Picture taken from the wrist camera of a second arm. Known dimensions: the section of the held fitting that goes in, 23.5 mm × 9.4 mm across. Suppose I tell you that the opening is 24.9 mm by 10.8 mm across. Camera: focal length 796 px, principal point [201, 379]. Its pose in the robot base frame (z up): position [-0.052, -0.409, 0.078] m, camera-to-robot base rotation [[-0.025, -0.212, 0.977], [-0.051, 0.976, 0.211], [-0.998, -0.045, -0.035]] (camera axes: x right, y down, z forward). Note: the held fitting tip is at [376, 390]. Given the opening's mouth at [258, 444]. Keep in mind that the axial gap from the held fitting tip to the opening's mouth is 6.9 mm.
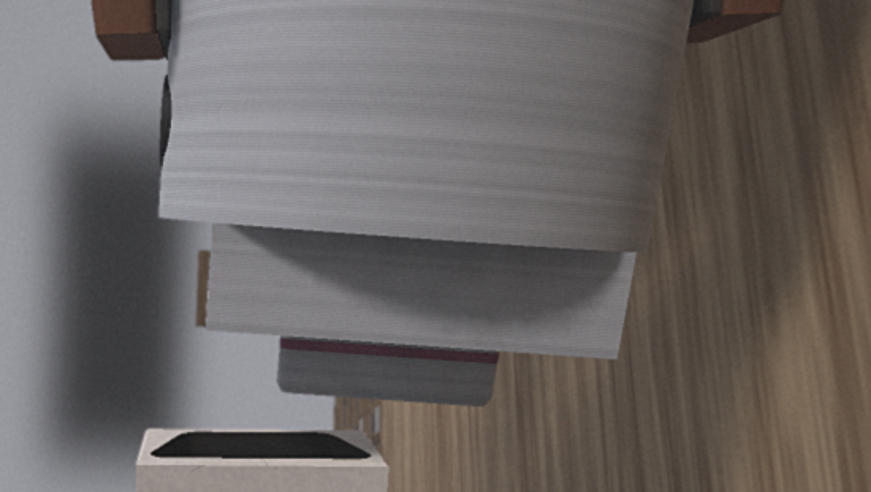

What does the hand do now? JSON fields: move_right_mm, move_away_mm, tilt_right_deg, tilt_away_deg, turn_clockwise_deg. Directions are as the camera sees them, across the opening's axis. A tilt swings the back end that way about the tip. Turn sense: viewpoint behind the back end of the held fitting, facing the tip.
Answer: {"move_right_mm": -13.2, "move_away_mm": -0.4, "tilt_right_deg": -4, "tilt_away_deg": -1, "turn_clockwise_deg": 0}

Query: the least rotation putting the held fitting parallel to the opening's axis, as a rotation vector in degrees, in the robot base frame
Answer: [-4, 0, 0]

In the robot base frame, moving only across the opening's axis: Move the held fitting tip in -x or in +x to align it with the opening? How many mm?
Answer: +x, 2 mm

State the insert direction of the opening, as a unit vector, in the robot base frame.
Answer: [0.00, 1.00, -0.05]

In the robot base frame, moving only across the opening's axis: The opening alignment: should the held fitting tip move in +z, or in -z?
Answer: +z

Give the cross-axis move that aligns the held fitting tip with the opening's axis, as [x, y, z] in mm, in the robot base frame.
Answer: [1.9, 0.6, 13.0]

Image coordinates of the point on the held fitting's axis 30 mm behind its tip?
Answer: [408, 115]

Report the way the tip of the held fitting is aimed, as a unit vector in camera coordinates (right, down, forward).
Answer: [-0.07, 0.98, 0.21]

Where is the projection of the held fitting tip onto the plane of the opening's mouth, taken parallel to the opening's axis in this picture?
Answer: [373, 448]

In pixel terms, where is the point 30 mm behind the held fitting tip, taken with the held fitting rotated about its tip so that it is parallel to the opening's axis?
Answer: [390, 114]
